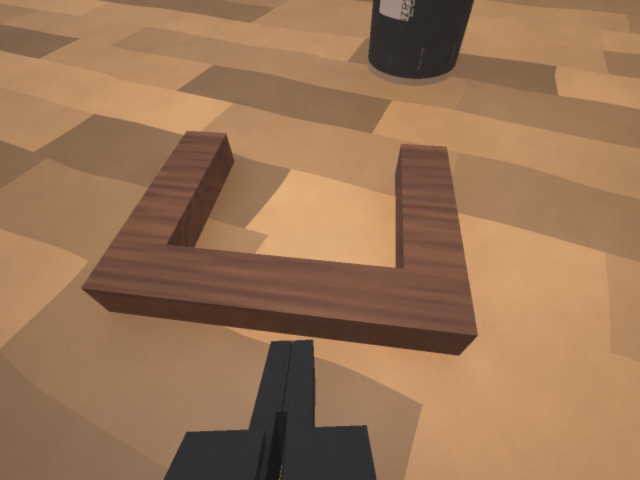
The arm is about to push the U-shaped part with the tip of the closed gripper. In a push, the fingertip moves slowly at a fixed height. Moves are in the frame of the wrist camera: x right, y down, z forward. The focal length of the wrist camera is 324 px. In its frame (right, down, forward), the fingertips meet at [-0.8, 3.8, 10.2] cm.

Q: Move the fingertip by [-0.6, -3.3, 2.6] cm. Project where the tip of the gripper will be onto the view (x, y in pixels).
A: [284, 254]

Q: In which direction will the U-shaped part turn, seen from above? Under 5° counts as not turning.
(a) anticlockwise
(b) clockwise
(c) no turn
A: c

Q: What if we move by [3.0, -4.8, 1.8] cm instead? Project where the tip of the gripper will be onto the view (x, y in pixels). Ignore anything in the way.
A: [378, 213]

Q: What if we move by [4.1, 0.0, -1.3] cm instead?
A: [436, 379]

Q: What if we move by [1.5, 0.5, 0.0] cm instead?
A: [340, 378]
